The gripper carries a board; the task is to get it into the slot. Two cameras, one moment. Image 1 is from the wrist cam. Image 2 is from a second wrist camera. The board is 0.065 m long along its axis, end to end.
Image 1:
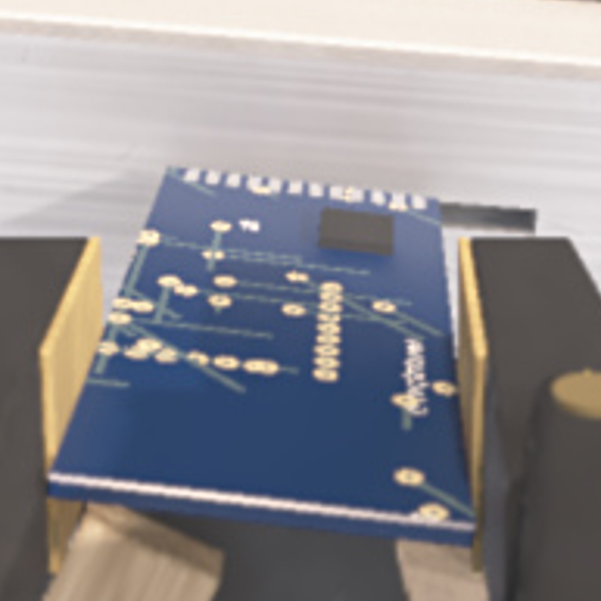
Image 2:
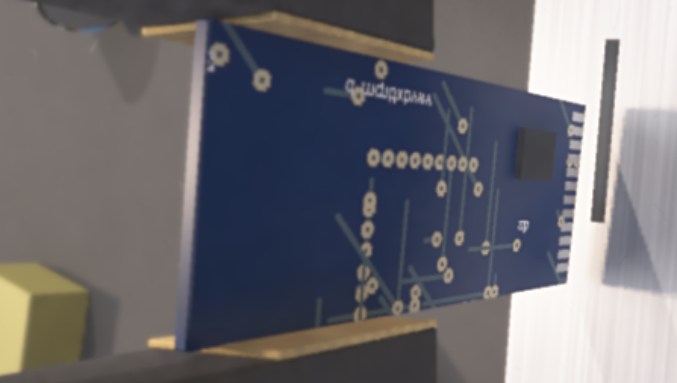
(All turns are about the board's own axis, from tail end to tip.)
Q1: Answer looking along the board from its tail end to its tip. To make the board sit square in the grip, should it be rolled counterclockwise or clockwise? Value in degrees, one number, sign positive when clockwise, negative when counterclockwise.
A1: -7
